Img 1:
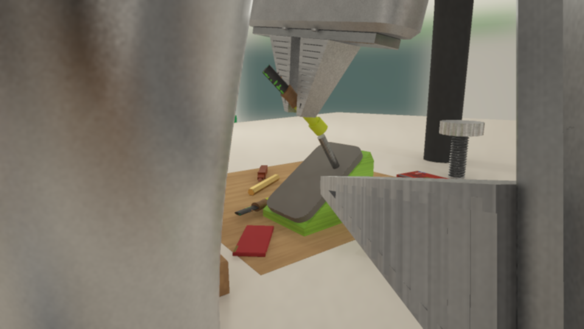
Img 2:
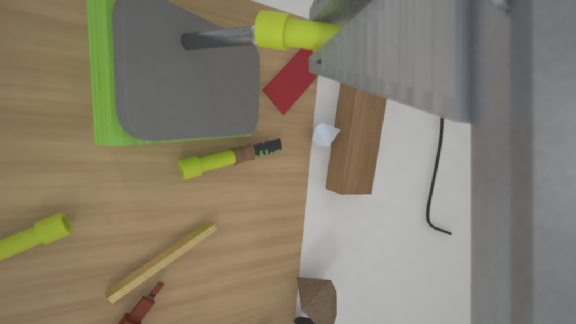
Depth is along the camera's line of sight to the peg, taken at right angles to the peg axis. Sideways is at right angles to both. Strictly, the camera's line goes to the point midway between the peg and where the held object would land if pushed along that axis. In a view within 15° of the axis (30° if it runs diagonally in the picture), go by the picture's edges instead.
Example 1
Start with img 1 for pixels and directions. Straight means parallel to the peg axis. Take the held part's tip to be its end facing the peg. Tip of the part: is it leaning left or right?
Right.
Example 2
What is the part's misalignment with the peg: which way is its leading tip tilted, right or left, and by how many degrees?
Right, 14.0 degrees
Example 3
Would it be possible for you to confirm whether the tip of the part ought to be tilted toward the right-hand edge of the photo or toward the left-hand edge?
It ought to be tilted toward the left-hand edge.
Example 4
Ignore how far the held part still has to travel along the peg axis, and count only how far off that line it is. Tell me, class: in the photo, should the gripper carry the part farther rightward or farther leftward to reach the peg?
It should carry it farther leftward.
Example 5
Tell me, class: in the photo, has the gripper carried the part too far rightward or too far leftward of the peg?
It has carried it too far rightward.
